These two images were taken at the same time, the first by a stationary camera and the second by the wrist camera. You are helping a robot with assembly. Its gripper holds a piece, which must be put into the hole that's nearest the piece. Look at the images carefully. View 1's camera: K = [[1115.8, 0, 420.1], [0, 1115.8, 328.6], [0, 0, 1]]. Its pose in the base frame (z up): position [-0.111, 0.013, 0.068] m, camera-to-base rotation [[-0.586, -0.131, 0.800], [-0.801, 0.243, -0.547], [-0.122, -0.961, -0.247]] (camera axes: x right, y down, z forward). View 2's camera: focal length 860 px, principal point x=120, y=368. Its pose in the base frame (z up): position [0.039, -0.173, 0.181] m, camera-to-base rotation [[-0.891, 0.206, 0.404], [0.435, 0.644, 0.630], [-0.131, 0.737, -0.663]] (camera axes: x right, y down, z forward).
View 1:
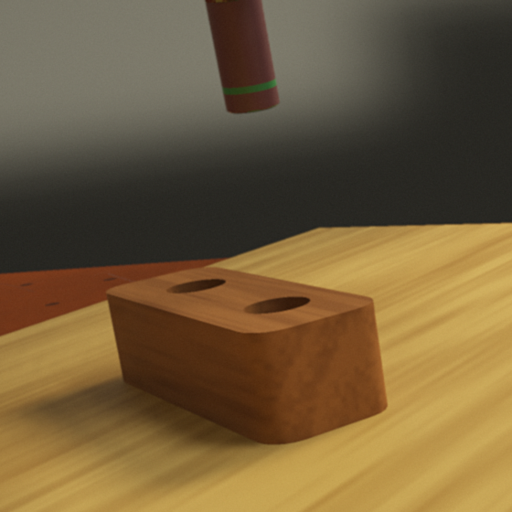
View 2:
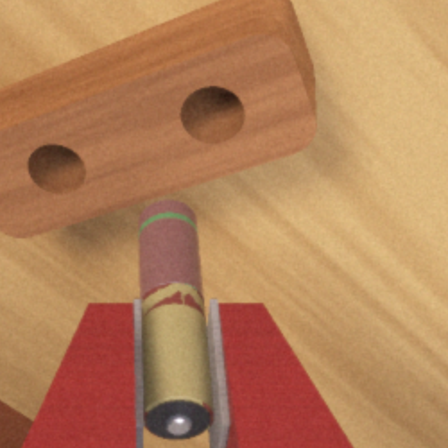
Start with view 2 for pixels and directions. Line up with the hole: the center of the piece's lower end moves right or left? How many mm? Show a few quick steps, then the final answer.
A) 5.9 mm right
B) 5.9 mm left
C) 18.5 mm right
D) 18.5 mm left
Tip at x=167, y=221, hole at x=212, y=115
Gap along the axis ≈ 38.2 mm
Pushed straight in, it lands at x=184, y=106
Its miss has a component of 28.6 px left
Scale that way ≈ 4.83 px/mm
Offset = 28.6 / 4.83 = 5.9 mm
So: A

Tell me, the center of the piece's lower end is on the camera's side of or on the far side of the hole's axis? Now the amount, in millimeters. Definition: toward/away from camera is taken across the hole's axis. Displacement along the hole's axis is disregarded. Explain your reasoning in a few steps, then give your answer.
View 2: tip at x=167, y=221, hole at x=212, y=115
View 1: tip at x=253, y=108, hole at x=276, y=305
Let g be the gap along the axis, d the offset away from view 2's camera, and s the offset to the right in view 2
s ≈ -5.9 mm
In view 2 it looks 18.7 mm out along the axis: 0.52 g + 0.85 d + 0.03 s = 18.7
In view 1 it looks 38.6 mm out along the axis: 0.98 g + 0.01 d - 0.21 s = 38.6
Solving: g = 38.1 mm, d = -1.1 mm
So: 1.1 mm to the camera's side

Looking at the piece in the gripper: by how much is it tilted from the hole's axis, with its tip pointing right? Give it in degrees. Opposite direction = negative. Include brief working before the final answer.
Tip at x=167, y=221
30 mm back along its center line: x=174, y=348
If it were straight, that would be at x=149, y=343
The difference has a component of 25.6 px right
At about 6.47 px/mm, that's 25.6 / 6.47 = 4.0 mm
Its back end leans asin(4.0 / 30) = 8° that way, so its tip points left
So: -8
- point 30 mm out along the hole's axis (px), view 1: x=252, y=153
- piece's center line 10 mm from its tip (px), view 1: x=243, y=56
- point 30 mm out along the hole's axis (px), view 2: x=202, y=203
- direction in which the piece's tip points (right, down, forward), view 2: [0.00, -0.76, 0.64]
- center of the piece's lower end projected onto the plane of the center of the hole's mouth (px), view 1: x=283, y=297
